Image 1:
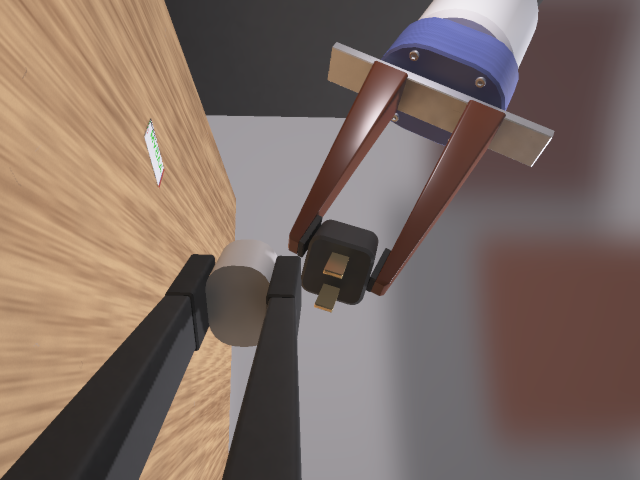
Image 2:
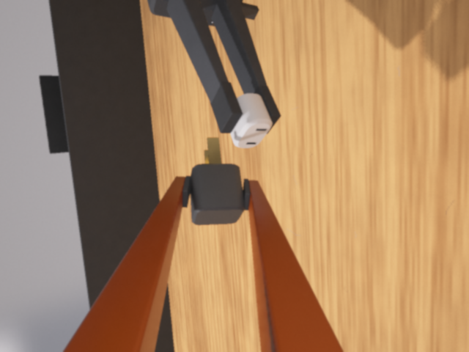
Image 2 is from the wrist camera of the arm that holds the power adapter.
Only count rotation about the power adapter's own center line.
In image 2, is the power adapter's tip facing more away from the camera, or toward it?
Away

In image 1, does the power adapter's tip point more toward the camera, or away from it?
Toward

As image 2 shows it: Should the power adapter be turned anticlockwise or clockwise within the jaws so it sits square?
Anticlockwise
